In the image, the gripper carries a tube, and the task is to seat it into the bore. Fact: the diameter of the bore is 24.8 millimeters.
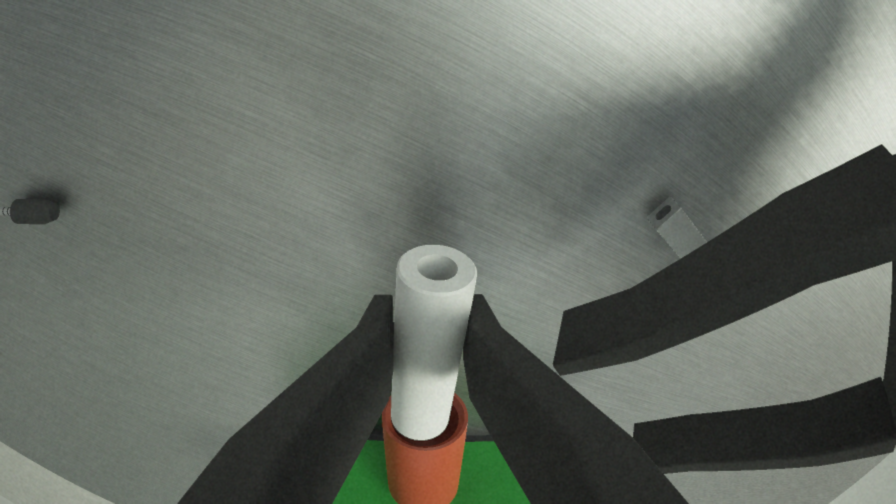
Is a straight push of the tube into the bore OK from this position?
No. Tilt the tube's rear end 3 deg left and 4 deg to the far side, pivoting on its tip. Shift the tube 1.8 mm right and 2.8 mm to the far side. Then push it straight in.
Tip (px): (419, 415)
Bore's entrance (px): (425, 414)
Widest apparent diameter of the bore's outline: 68 px
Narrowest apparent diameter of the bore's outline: 53 px
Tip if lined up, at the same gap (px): (425, 409)
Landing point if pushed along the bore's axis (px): (419, 420)
